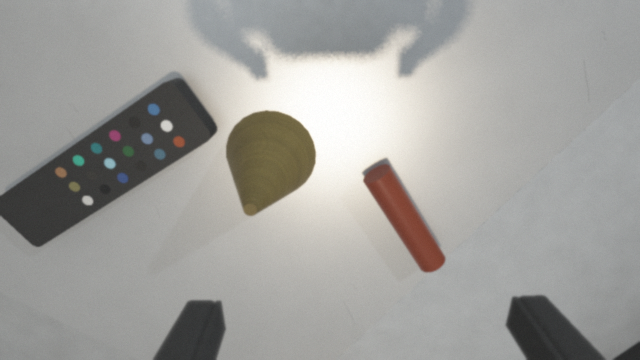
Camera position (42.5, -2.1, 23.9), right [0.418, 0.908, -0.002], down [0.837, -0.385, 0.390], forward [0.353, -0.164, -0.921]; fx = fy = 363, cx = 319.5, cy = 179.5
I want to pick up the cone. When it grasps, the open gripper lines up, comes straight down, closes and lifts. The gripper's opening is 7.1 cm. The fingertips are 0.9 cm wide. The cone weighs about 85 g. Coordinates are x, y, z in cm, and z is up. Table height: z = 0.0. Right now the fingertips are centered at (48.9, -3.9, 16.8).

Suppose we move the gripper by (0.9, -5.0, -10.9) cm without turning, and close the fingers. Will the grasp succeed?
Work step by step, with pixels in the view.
Open fingertips: (203, 213) and (330, 210)
Their height above the table: 5.9 cm
Way in: clear.
The fingers overlap it by 0.7 cm from their tips.
They only catch its edge, so the first finger pushes it aside.
Answer: No

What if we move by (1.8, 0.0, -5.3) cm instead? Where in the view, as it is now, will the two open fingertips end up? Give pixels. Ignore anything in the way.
(278, 248) and (455, 246)

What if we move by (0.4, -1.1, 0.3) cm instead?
(191, 350) and (474, 346)
